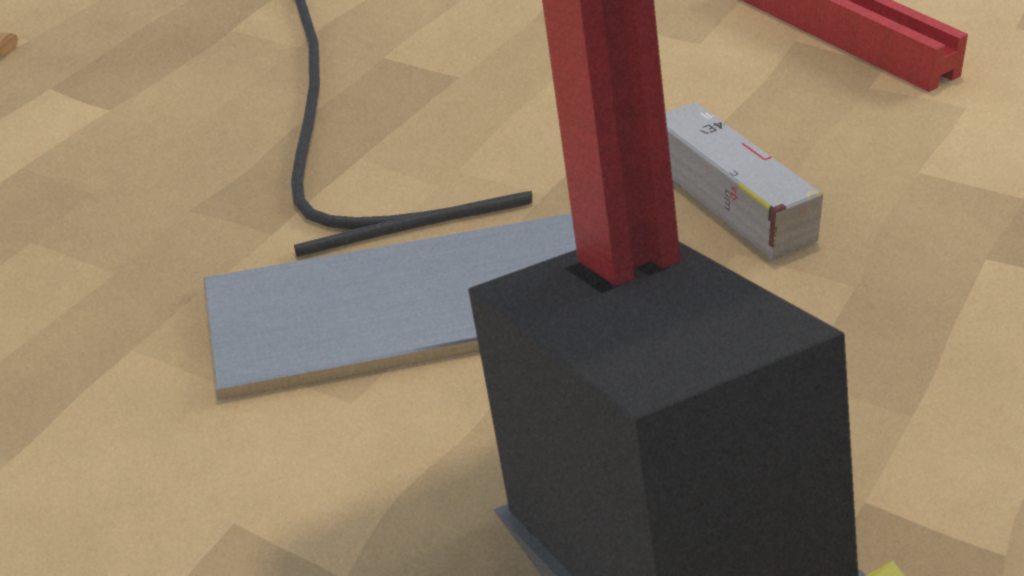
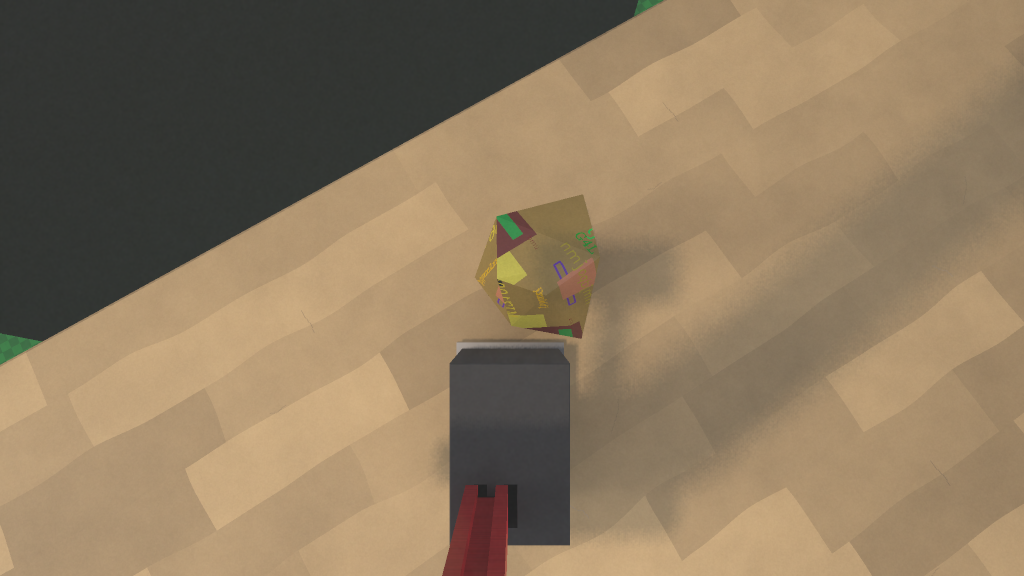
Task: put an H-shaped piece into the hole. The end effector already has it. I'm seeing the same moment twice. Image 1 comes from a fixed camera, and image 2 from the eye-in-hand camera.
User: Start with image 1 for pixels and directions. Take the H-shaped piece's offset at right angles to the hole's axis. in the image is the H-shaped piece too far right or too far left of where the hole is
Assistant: too far right

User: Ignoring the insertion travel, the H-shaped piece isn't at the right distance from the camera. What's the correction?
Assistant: Bring it closer to the camera.

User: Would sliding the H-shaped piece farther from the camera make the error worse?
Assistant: Yes
